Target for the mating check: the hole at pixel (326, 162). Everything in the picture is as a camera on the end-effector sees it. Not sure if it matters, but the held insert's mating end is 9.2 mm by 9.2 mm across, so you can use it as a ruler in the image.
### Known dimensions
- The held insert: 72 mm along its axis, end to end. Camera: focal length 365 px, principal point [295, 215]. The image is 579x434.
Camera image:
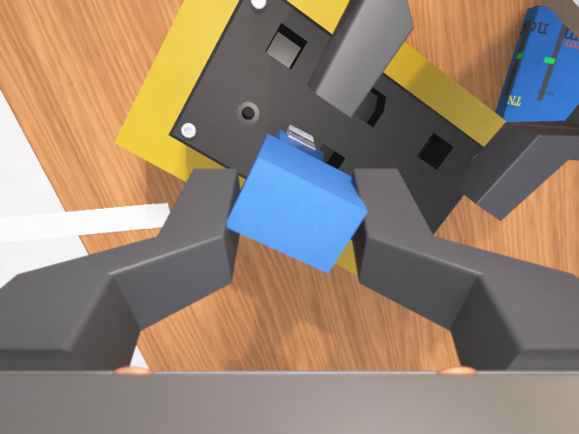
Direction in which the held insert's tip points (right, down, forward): [0.00, -0.38, 0.92]
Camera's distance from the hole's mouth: 13.9 cm
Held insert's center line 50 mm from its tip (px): [295, 182]
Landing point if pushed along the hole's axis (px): [295, 141]
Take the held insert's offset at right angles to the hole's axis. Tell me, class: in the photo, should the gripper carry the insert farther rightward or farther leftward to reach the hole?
It should carry it farther rightward.
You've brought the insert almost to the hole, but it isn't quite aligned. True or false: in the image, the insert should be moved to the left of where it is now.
False
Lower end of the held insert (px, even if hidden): [295, 141]
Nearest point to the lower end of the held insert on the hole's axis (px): [327, 163]
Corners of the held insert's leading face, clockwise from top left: [290, 124], [311, 136], [300, 157], [279, 146]
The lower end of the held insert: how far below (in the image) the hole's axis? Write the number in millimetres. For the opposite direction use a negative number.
-8
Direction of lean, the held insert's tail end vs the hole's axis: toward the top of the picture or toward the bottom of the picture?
Down
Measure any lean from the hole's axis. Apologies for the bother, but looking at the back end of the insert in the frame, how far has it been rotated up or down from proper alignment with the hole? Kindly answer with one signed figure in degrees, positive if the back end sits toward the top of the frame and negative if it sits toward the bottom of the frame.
-4°
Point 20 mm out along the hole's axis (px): [337, 174]
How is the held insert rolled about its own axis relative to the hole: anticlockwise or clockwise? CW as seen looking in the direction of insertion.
Anticlockwise
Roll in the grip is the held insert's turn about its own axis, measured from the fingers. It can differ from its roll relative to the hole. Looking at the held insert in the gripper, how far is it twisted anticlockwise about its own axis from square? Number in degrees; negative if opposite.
-27
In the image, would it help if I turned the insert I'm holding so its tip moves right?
No
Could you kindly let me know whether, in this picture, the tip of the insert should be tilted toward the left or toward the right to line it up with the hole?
The tip should be tilted toward the left.
